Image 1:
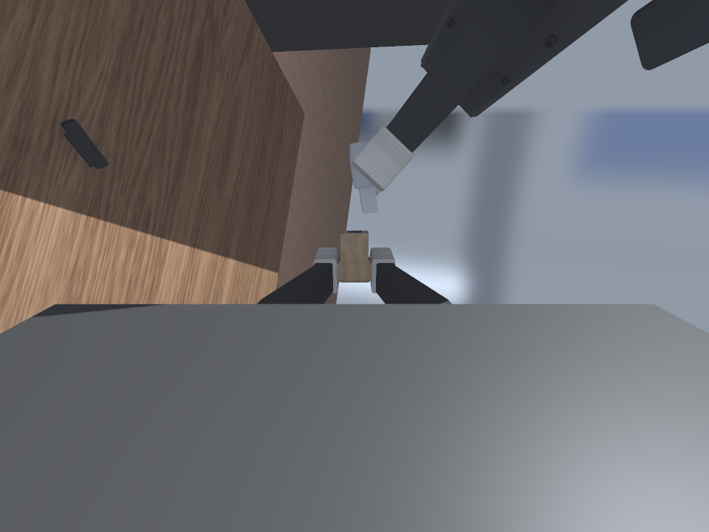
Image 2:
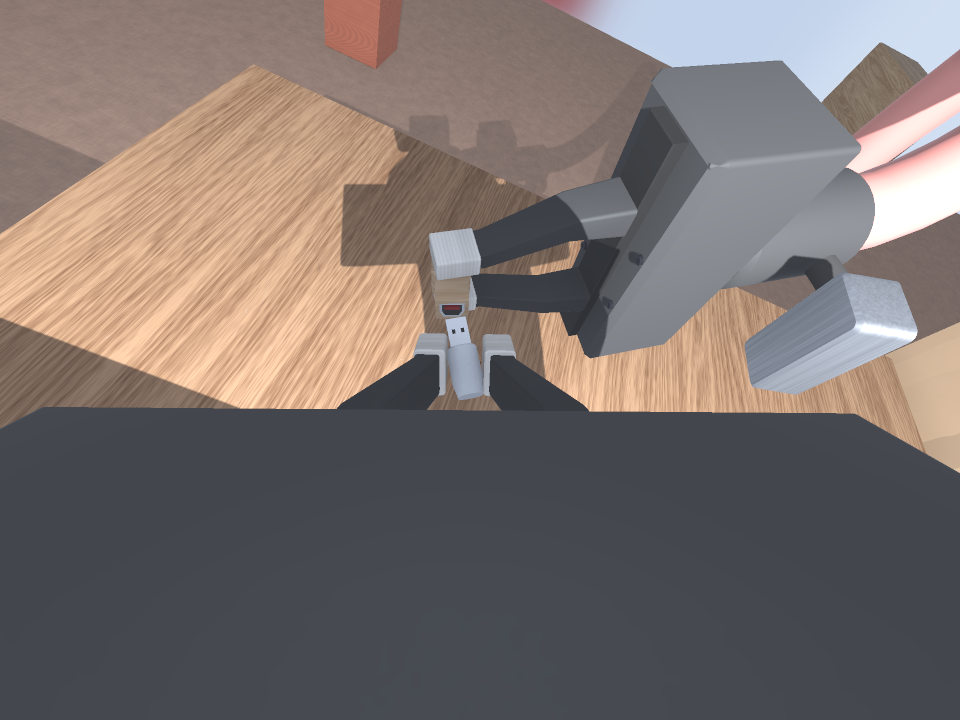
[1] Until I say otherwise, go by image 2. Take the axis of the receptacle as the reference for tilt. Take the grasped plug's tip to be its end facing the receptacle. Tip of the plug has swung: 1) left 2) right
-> 1
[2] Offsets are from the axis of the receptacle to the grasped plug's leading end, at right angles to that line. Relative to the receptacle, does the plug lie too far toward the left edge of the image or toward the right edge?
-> It lies too far toward the right edge.
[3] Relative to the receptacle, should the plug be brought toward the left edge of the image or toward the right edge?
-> It should be brought toward the left edge.
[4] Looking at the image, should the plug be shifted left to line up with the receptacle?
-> Yes
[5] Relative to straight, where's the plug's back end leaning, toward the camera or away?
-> It's leaning away from the camera.
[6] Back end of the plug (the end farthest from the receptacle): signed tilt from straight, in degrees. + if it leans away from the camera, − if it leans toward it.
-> 9°
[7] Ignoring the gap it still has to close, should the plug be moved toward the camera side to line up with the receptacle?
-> No
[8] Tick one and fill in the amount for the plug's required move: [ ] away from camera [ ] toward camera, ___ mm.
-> Away from camera, 7.5 mm
